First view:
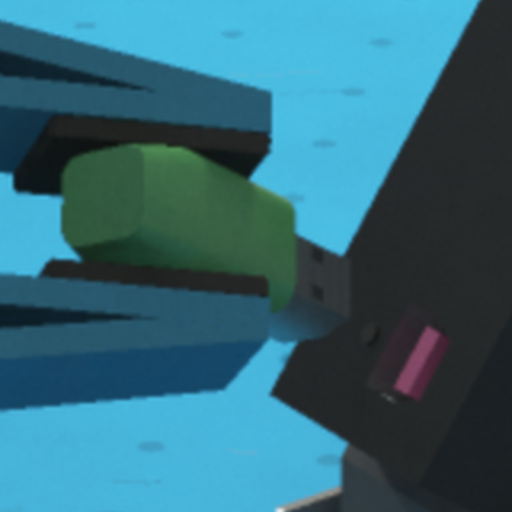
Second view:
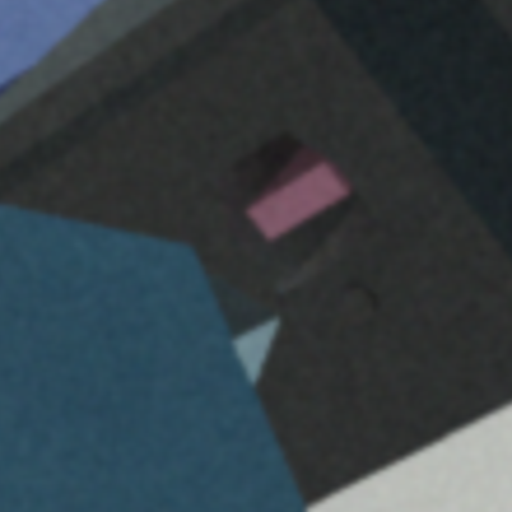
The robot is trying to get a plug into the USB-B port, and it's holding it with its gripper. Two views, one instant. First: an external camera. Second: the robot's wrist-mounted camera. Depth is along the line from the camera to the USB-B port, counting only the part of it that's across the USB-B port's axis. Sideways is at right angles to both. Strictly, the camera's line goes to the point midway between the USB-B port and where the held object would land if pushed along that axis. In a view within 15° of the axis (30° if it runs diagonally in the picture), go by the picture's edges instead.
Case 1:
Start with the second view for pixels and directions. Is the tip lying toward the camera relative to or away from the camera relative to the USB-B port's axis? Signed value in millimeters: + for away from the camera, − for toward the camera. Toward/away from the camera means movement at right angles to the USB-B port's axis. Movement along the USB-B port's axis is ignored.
1

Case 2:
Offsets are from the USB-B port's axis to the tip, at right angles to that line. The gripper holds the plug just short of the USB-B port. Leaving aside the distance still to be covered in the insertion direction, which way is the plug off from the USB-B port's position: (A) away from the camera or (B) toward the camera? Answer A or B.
A

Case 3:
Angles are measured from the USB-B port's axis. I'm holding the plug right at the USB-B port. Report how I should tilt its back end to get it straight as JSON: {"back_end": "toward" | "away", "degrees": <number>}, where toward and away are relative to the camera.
{"back_end": "away", "degrees": 4}

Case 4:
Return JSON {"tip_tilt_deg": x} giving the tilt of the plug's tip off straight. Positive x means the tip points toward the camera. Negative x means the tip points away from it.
{"tip_tilt_deg": -4}

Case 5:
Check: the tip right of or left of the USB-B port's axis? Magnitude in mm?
right, 1 mm

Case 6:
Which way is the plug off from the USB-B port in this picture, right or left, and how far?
Right, 1 mm

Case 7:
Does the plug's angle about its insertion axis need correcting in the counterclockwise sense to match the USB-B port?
No.

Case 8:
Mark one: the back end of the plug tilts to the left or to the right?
left

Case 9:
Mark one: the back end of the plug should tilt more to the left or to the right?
right
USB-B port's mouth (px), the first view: [411, 357]
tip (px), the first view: [318, 296]
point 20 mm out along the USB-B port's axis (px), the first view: [258, 280]
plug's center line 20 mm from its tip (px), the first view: [196, 239]
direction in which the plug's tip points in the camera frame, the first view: [0.61, 0.15, 0.78]
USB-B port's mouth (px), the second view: [290, 208]
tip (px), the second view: [207, 341]
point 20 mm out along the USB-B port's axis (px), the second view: [136, 386]
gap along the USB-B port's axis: 12 mm
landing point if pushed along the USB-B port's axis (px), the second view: [294, 239]
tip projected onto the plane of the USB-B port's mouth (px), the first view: [407, 341]
